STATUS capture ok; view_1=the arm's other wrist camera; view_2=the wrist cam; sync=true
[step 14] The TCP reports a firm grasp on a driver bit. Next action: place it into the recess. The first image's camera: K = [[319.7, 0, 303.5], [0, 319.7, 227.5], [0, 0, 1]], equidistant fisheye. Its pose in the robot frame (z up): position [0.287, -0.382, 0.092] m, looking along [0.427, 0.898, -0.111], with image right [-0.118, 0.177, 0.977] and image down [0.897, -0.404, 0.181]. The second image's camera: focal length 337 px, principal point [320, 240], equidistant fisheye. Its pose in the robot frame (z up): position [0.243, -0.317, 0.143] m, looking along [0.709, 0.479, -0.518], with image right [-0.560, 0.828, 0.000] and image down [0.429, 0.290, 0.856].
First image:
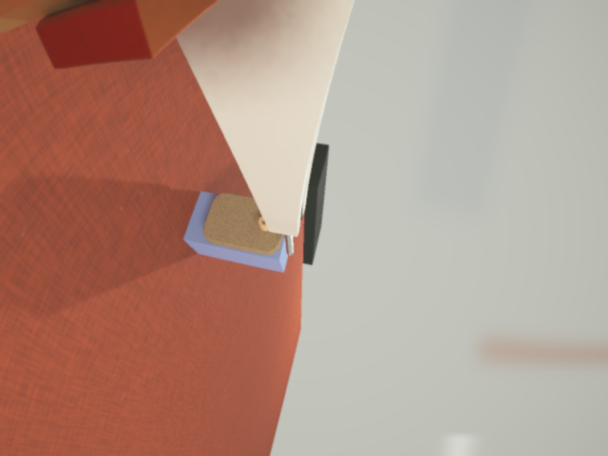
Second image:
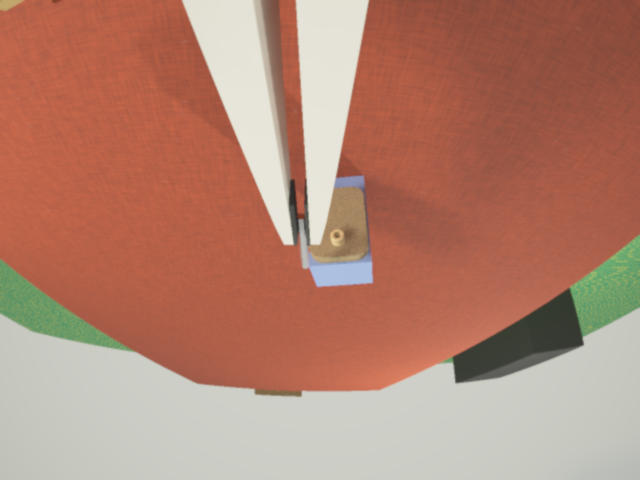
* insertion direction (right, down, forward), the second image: [0.15, 0.51, 0.85]
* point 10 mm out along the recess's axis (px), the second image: [334, 224]
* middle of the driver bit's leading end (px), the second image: [305, 265]
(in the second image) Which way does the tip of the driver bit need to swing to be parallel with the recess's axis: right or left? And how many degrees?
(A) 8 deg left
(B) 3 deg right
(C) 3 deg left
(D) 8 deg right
D
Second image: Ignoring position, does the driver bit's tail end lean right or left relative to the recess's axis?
right
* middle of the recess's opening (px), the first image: [264, 221]
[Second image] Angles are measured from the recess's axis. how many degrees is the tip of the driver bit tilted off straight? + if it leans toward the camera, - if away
-2°
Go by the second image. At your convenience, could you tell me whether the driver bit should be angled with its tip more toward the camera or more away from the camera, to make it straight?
Toward
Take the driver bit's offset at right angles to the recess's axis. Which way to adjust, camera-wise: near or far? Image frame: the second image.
Far.
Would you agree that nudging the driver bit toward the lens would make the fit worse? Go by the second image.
Yes
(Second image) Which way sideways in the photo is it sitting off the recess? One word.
left
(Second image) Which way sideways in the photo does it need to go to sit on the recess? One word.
right
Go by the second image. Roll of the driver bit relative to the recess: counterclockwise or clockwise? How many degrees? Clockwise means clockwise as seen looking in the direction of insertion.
Can't tell exactly from this view: somewhere between 13 deg clockwise and 22 deg counterclockwise. A closer look or another angle would help.
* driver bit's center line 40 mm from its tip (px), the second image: [301, 219]
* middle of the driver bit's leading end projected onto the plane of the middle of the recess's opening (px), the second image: [306, 268]
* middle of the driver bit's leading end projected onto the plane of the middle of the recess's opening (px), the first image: [290, 254]
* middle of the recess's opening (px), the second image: [337, 234]
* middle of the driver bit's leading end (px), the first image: [289, 252]
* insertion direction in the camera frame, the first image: [0.03, 0.38, 0.92]
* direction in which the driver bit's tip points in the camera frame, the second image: [0.00, 0.52, 0.86]
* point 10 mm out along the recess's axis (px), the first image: [261, 213]
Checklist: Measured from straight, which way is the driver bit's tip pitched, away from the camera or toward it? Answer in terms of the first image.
The tip is pitched 8° toward the camera.
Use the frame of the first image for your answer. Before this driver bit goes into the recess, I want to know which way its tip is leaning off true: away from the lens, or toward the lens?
Toward the lens
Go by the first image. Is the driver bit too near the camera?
Yes
